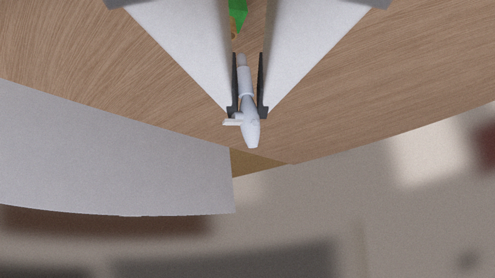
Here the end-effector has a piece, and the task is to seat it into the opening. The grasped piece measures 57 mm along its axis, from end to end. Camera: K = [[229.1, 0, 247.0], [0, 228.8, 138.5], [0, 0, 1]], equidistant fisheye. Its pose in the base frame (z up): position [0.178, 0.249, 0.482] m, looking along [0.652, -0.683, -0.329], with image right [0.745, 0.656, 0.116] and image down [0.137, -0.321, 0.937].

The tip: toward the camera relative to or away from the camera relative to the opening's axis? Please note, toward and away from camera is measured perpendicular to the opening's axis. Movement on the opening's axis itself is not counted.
Away
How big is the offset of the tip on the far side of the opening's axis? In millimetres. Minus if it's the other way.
4.8
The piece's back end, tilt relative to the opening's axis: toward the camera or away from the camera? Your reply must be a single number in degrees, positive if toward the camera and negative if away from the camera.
-4.6
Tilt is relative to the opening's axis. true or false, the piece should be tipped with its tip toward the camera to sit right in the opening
false
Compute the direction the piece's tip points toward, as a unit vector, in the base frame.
[-0.05, 0.06, -1.00]
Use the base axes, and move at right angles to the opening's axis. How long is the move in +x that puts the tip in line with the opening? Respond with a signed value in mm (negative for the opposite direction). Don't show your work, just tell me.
-7.2
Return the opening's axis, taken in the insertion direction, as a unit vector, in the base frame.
[0.00, 0.00, -1.00]
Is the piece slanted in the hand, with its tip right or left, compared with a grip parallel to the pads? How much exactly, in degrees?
Left, 6.7°
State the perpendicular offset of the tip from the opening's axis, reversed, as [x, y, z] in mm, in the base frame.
[-7.2, -0.2, 0.0]
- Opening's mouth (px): (229, 36)
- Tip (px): (241, 54)
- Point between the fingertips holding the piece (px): (247, 103)
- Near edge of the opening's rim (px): (229, 32)
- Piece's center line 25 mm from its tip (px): (245, 90)
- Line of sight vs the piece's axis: 54.1°
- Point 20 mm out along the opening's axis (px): (232, 60)
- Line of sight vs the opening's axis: 44.7°
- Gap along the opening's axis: 11.7 mm
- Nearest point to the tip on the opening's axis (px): (231, 50)
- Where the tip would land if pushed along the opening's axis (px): (239, 40)
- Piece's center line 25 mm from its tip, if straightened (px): (245, 89)
